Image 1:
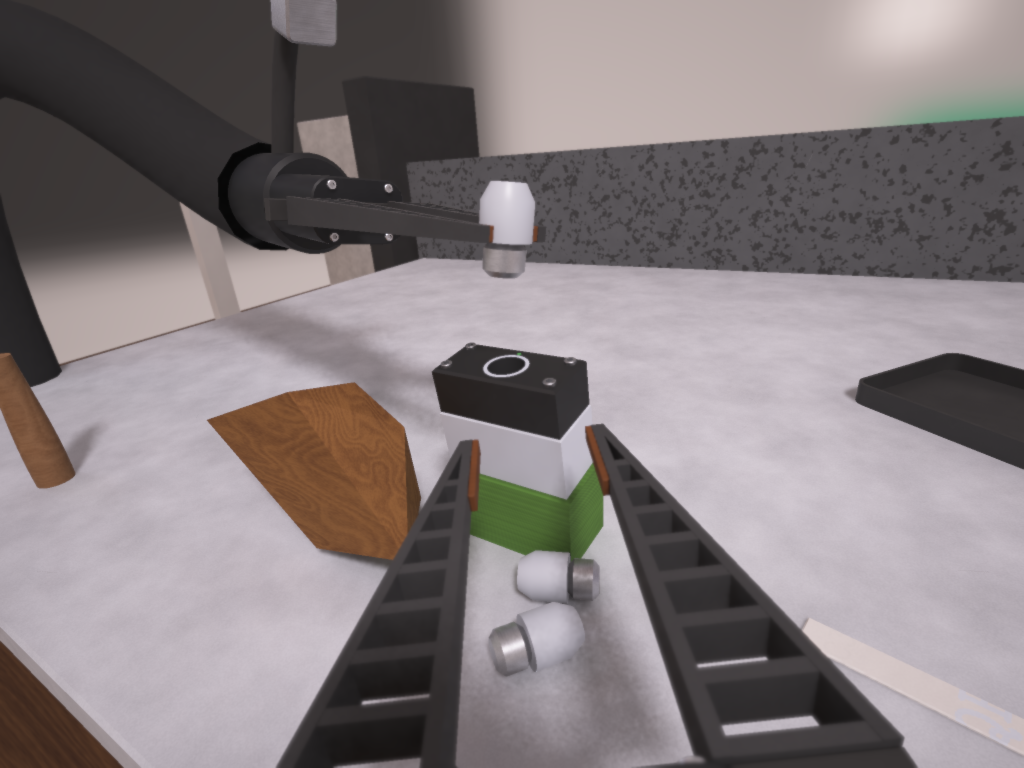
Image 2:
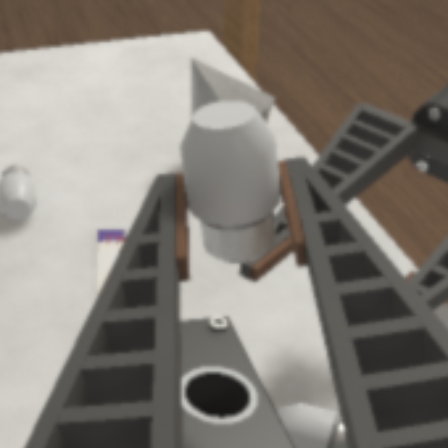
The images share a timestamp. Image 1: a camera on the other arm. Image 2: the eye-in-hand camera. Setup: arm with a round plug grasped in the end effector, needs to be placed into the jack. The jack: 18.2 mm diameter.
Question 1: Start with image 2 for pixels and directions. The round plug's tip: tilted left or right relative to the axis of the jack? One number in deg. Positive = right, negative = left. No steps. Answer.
15
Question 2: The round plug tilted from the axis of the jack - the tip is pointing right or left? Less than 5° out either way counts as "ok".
Right
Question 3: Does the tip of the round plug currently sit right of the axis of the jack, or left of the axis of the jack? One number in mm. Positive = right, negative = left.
-1.6
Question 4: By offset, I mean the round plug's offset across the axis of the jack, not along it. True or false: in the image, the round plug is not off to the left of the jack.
False
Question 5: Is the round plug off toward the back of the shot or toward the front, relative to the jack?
Toward the back
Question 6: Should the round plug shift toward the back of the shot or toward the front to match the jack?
Toward the front
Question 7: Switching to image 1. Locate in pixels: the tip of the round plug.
(503, 276)
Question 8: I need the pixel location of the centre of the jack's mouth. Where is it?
(506, 365)
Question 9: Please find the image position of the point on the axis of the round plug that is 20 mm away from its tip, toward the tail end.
(506, 226)
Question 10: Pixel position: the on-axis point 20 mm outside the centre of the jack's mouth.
(500, 326)
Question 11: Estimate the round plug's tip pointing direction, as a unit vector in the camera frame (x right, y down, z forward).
[-0.07, 0.94, 0.34]
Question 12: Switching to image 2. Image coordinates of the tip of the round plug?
(240, 248)
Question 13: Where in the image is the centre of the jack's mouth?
(217, 394)
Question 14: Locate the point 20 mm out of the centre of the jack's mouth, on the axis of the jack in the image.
(229, 340)
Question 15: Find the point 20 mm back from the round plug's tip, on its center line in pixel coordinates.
(232, 178)
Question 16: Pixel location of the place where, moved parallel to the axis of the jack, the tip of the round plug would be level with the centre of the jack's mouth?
(214, 377)
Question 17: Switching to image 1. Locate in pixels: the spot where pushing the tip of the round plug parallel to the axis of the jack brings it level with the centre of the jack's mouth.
(516, 368)
